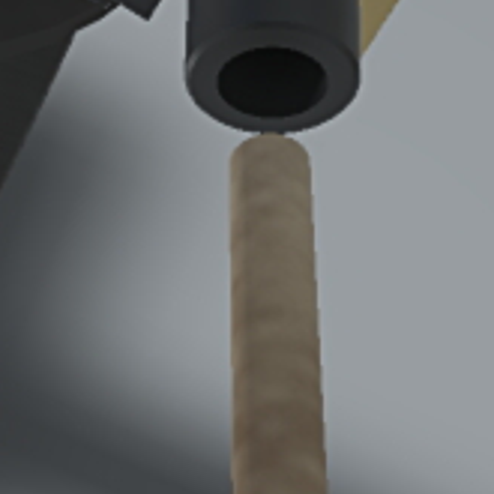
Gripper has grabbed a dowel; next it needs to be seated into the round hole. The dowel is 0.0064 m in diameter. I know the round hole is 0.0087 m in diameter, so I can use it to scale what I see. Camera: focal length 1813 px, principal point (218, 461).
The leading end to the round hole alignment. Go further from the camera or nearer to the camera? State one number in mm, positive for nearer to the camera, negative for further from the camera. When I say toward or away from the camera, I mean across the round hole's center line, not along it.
4.0
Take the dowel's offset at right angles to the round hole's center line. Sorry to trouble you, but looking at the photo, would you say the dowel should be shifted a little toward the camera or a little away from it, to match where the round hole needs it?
toward
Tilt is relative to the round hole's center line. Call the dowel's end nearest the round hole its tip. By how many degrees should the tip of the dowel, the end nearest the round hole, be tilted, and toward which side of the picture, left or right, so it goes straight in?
2° to the right
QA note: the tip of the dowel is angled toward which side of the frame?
Left
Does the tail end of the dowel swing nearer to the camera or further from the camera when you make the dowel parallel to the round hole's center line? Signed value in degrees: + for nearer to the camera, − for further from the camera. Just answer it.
-10
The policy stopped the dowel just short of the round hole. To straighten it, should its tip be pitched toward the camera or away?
Its tip should be pitched toward the camera.
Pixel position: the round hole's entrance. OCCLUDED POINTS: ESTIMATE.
(272, 83)
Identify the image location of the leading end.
(269, 164)
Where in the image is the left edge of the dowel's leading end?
(228, 164)
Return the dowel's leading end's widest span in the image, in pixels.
81 px
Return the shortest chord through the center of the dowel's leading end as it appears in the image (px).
60 px
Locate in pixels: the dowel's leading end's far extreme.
(269, 193)
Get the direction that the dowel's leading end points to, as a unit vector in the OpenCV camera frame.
[-0.01, -0.79, 0.61]
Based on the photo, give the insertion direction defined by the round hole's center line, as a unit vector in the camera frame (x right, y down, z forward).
[0.02, -0.89, 0.45]
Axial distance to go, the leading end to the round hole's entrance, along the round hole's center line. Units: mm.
4.8 mm
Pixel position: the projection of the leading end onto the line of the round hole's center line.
(271, 133)
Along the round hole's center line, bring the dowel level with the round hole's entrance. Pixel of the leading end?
(270, 115)
